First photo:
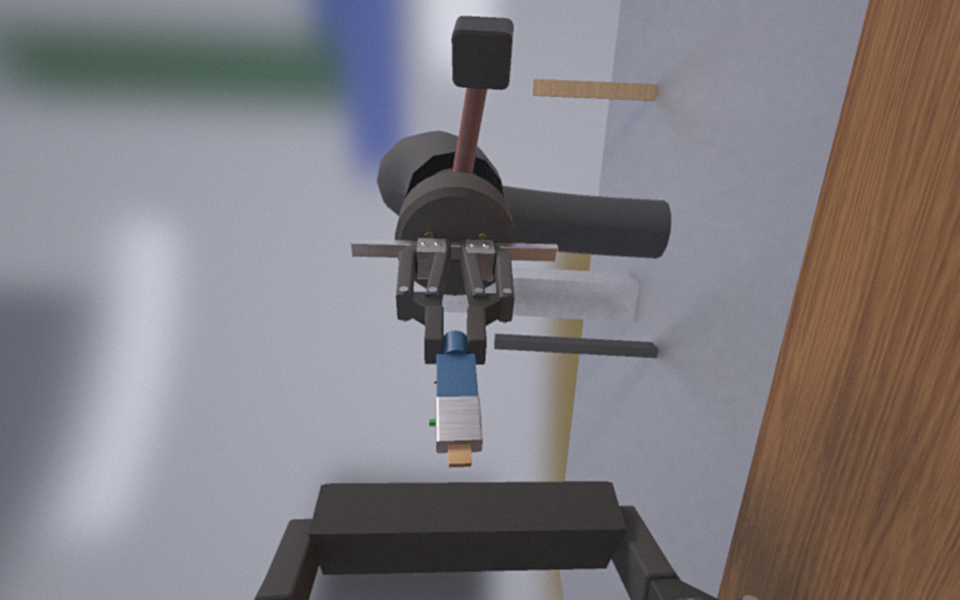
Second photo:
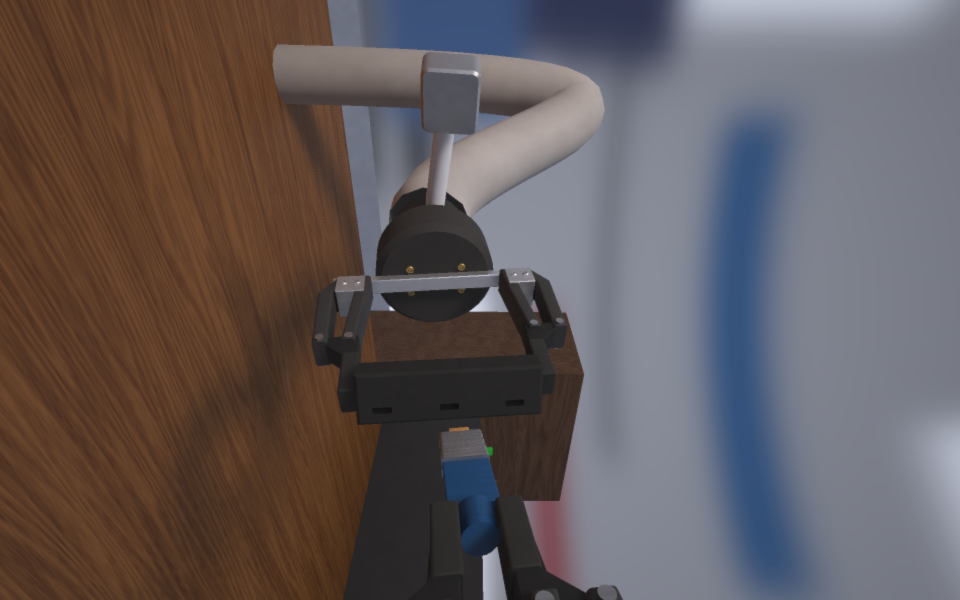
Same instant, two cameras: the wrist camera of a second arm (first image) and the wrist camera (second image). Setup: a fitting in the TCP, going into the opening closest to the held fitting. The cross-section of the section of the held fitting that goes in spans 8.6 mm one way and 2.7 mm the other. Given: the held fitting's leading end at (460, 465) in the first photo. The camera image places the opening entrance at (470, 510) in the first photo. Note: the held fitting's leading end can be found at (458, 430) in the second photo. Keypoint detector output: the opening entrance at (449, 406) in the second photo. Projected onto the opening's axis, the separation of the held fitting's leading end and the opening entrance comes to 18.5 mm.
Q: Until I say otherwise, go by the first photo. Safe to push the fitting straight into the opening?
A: No. Shift the fitting 3.3 mm to the right and 2.3 mm toward the viewer. Then push it straight in.
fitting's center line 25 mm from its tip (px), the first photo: (457, 410)
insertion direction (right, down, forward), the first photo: [0.04, 0.61, -0.79]
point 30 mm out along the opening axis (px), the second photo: (452, 439)
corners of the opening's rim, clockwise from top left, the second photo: (439, 404), (458, 403), (459, 409), (439, 410)
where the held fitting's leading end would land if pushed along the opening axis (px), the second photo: (456, 411)
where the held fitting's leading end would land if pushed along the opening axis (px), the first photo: (460, 514)
